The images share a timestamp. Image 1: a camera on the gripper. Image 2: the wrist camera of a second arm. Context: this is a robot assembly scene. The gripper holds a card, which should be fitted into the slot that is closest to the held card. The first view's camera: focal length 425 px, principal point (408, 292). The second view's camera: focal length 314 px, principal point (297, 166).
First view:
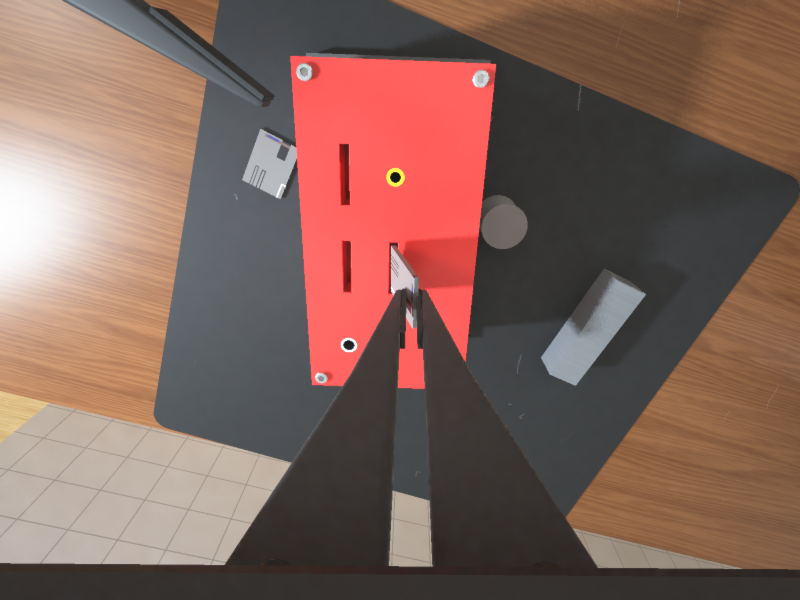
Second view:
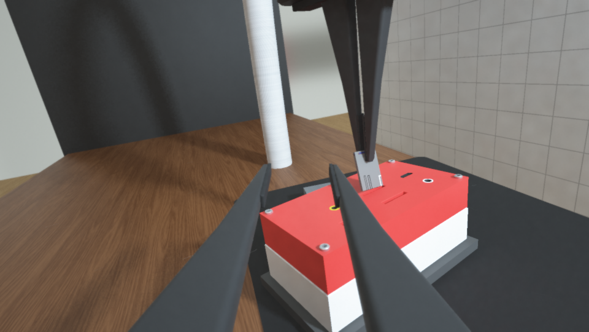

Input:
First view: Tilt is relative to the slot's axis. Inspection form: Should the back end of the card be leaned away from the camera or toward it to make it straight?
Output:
The back end should be leaned 5° toward the camera.
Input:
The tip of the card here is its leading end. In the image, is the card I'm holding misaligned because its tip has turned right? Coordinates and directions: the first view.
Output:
No
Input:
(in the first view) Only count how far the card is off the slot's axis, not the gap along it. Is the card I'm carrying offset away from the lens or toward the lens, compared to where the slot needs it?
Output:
It's offset toward the lens.
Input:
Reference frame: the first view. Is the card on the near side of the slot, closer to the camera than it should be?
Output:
Yes
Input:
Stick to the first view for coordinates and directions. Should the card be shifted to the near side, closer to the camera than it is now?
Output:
No
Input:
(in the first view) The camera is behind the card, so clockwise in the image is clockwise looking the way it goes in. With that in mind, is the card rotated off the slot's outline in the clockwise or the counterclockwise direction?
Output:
It's rotated off in the counterclockwise direction.
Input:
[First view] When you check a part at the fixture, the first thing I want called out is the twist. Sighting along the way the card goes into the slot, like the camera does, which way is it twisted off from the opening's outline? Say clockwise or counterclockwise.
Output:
counterclockwise
